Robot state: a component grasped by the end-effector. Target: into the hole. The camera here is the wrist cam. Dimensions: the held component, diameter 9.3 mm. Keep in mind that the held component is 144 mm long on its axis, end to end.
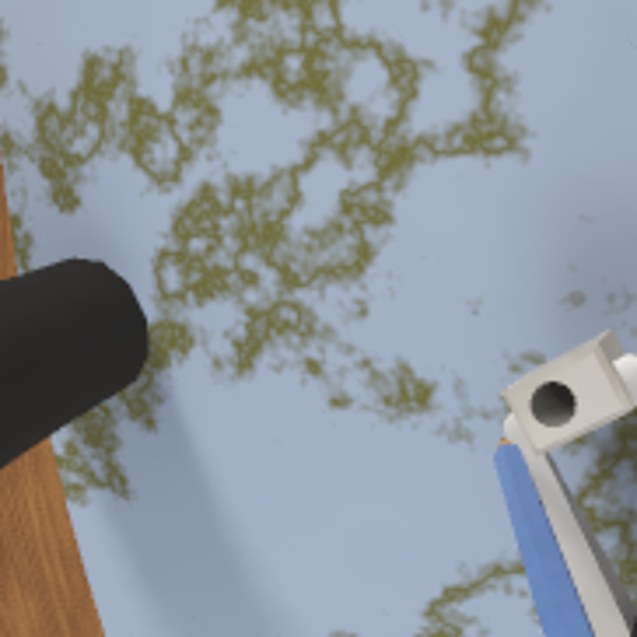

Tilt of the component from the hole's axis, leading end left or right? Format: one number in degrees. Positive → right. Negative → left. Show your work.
Leading end at x=502, y=438
50 mm back along its center line: x=522, y=498
If it were straight, that would be at x=457, y=479
The difference has a component of 62.5 px right
At about 3.77 px/mm, that's 62.5 / 3.77 = 16.6 mm
Its rear end leans asin(16.6 / 50) = 19° that way, so its leading end points left
Final answer: -19
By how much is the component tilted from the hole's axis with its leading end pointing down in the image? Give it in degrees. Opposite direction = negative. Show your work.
Leading end at x=502, y=438
50 mm back along its center line: x=522, y=498
If it were straight, that would be at x=457, y=479
The difference has a component of 17.0 px down in the image
At about 3.62 px/mm, that's 17.0 / 3.62 = 4.7 mm
Its rear end leans asin(4.7 / 50) = 5° that way, so its leading end points up in the image
Final answer: -5
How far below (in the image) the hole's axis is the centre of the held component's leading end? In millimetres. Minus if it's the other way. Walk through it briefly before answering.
Leading end at x=502, y=438, hole at x=553, y=404
Gap along the axis ≈ 3.6 mm
Pushed straight in, it lands at x=505, y=435
Its miss has a component of 33.0 px down in the image
Scale that way ≈ 3.03 px/mm
Offset = 33.0 / 3.03 = 10.9 mm
Final answer: 10.9
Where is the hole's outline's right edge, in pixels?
x=576, y=405
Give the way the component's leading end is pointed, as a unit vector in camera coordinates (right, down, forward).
[-0.02, 0.02, 1.00]
